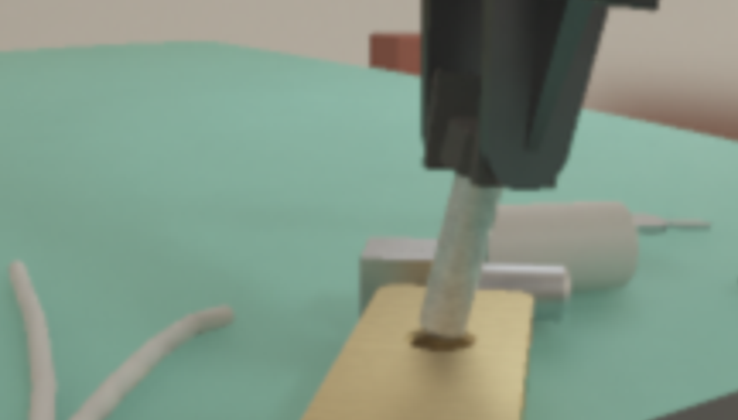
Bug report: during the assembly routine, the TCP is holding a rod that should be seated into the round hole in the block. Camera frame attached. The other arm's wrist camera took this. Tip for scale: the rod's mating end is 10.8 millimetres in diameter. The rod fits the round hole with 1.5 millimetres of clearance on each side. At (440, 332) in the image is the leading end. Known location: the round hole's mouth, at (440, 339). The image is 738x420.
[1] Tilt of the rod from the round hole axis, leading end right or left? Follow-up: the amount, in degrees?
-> left, 11.8°
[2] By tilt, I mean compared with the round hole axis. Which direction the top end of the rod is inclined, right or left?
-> It is inclined to the right.
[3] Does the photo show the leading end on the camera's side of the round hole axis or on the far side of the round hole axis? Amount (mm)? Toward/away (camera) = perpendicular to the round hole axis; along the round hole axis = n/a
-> Can't tell exactly from this view: somewhere between 6.0 mm to the camera's side and 4.0 mm to the far side. I'd look again from closer, or from another side.
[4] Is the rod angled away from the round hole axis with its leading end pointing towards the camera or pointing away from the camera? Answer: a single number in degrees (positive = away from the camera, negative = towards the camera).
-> 4.2
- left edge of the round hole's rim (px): (409, 338)
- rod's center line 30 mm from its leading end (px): (472, 206)
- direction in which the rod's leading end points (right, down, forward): [-0.28, 0.90, 0.32]
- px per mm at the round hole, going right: 4.5
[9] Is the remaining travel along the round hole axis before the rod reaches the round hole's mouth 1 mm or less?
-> yes
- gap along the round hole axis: 1.0 mm
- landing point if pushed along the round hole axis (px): (440, 336)
